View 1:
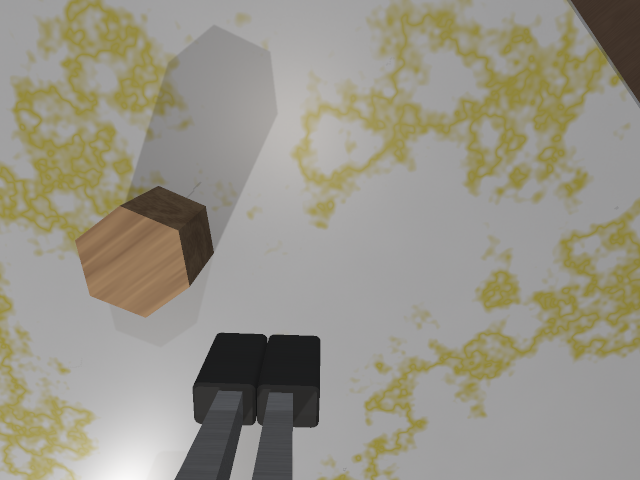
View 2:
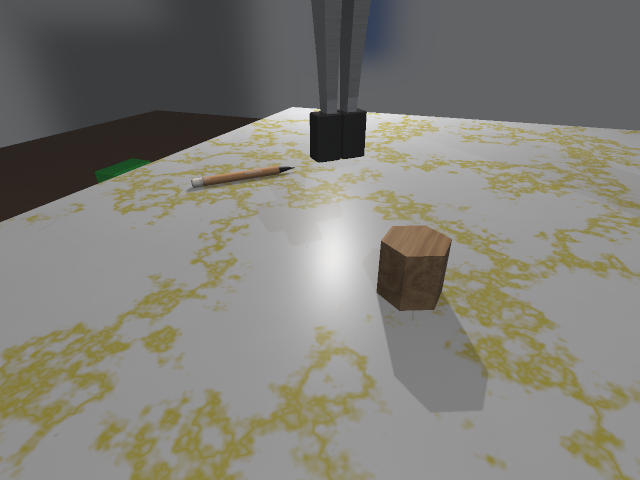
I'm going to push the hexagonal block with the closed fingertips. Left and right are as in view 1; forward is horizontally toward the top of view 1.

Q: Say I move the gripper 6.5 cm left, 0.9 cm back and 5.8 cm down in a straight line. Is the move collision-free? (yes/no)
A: no
